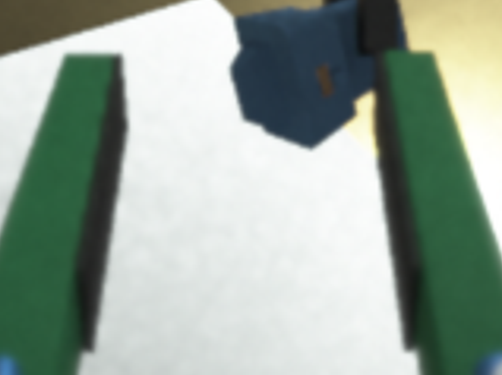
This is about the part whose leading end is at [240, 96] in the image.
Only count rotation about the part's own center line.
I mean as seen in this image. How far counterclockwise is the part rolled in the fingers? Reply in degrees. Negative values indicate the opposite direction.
-14.3
